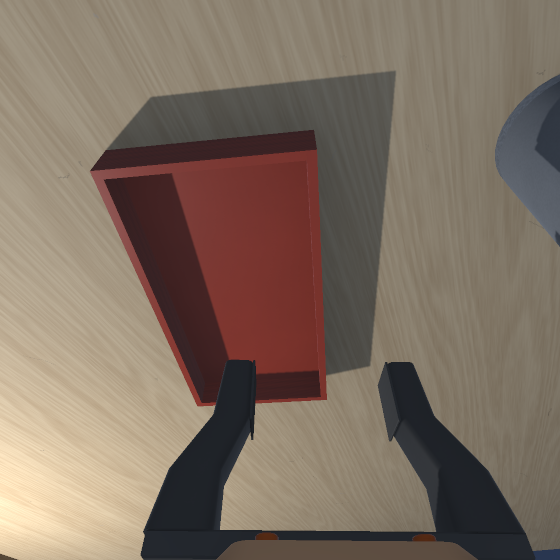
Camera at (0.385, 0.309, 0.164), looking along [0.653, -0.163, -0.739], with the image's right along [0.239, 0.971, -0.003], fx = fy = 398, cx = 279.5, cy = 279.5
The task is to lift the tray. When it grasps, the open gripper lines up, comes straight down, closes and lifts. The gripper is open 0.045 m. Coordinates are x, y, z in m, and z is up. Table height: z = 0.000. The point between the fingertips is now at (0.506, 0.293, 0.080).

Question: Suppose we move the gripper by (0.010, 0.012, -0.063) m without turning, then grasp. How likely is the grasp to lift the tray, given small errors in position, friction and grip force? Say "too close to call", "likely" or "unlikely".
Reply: too close to call

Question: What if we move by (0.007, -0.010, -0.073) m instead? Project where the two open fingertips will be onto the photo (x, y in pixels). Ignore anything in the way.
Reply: (248, 260) and (336, 261)

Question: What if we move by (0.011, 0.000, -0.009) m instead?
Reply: (264, 368) and (379, 370)

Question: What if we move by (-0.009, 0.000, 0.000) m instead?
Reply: (248, 357) and (379, 358)

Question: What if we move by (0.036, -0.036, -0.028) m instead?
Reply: (207, 376) and (300, 377)

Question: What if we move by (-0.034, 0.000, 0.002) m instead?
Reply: (224, 314) and (374, 317)

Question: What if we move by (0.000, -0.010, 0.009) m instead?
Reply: (226, 397) and (356, 399)

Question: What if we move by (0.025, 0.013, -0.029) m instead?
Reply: (302, 345) and (401, 346)

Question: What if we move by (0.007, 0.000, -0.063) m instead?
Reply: (266, 271) and (358, 272)
